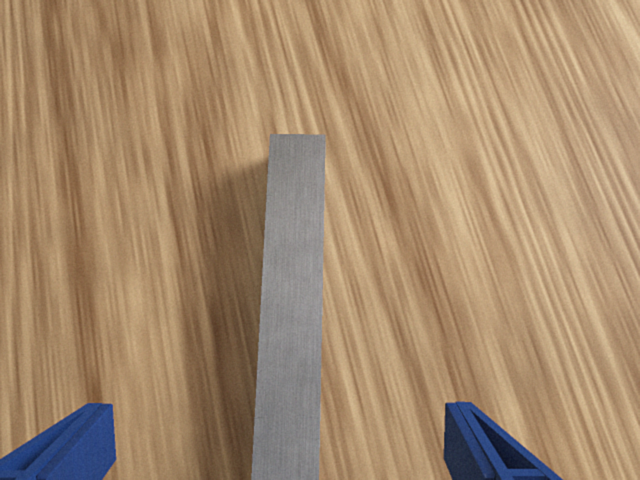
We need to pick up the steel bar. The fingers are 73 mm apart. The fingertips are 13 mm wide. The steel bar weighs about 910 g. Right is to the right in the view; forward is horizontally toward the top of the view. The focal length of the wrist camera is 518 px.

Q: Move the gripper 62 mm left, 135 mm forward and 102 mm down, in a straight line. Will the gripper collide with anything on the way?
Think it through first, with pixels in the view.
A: Path of the gripper's tip: (279, 430) to (175, 122)
Height above the table: 141 mm to 39 mm
Nothing is in the way.
Answer: No.

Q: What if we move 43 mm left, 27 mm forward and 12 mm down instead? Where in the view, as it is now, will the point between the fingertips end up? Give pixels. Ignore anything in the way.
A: (118, 318)

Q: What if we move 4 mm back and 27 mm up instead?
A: (265, 466)

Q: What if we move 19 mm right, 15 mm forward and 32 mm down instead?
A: (355, 368)

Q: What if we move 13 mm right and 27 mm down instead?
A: (336, 424)

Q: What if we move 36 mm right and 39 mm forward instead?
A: (430, 260)

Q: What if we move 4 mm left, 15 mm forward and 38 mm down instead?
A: (278, 370)

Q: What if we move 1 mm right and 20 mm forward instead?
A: (287, 339)
